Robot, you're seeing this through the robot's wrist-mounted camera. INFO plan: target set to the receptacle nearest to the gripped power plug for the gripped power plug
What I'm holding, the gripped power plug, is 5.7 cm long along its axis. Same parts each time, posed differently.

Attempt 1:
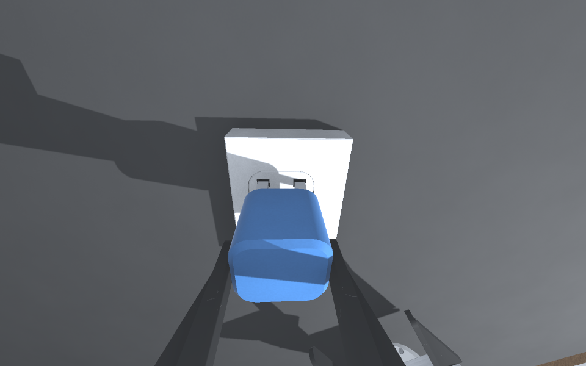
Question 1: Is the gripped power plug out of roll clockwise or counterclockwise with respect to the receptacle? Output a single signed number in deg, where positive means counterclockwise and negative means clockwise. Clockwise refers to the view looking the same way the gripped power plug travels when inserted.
0
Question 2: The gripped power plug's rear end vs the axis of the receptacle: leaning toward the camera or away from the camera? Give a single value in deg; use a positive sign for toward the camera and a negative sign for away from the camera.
0
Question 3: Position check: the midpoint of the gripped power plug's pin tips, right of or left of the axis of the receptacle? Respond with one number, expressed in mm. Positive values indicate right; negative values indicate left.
0.0
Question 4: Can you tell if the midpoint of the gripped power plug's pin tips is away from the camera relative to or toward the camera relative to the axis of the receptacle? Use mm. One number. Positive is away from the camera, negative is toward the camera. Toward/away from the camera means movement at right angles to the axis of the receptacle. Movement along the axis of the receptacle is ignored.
0.0
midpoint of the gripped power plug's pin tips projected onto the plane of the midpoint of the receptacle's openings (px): (281, 196)
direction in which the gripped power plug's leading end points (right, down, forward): [-0.05, -0.47, 0.88]

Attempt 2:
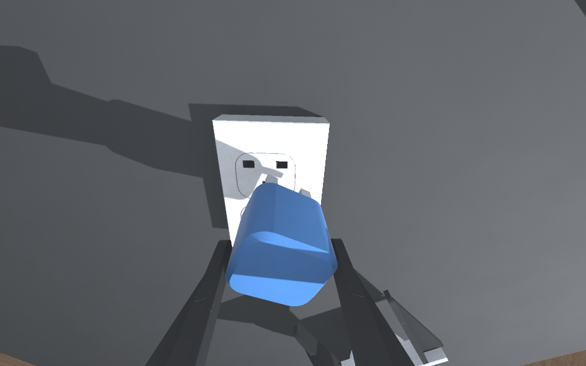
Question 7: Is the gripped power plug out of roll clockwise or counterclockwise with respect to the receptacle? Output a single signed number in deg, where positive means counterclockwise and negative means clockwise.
-25
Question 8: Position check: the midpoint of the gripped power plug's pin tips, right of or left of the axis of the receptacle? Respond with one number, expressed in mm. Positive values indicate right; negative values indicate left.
12.1
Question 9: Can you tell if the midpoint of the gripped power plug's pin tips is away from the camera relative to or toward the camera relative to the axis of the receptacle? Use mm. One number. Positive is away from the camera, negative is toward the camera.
3.5
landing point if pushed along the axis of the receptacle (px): (282, 184)
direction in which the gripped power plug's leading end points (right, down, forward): [-0.05, -0.47, 0.88]

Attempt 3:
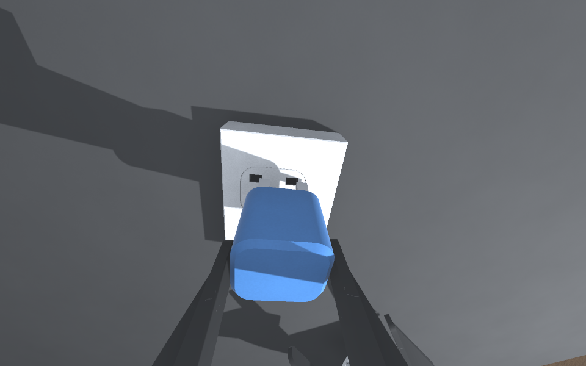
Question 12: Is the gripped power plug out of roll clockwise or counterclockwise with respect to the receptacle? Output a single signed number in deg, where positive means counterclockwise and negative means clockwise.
-1
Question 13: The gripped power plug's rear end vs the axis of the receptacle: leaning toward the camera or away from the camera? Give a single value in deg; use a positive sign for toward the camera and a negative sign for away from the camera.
-1
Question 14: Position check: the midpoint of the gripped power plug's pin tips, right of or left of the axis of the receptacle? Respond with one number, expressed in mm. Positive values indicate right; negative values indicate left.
5.5
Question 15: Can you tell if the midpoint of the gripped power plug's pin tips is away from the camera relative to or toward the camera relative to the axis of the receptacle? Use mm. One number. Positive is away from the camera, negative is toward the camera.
0.4
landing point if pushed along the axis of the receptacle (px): (281, 194)
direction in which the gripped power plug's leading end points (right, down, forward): [-0.05, -0.49, 0.87]
